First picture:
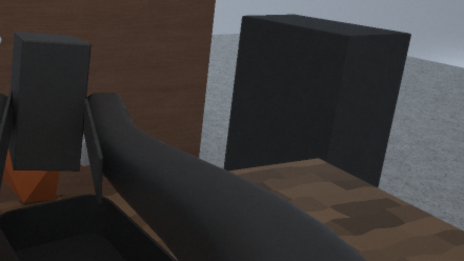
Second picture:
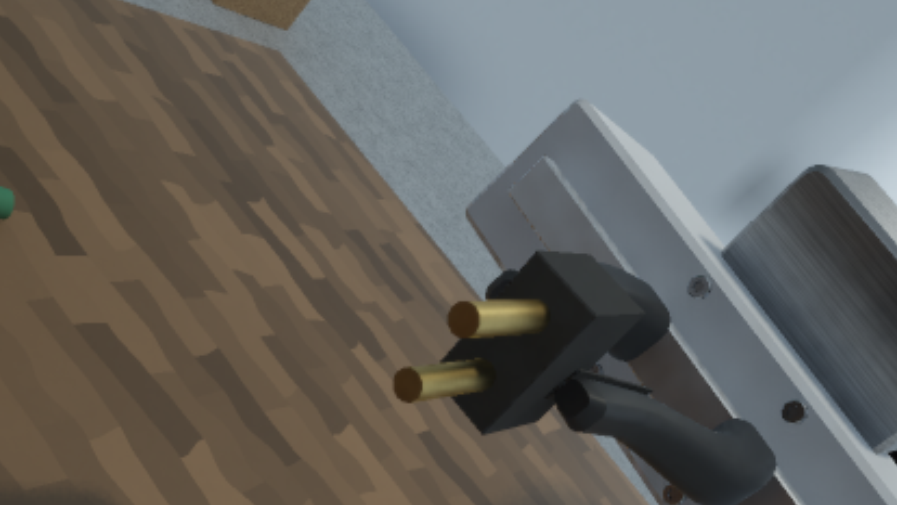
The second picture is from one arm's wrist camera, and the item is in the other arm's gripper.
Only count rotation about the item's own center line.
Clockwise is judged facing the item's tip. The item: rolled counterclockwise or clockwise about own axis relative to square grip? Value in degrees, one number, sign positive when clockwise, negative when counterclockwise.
-5
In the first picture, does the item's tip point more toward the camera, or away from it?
Away
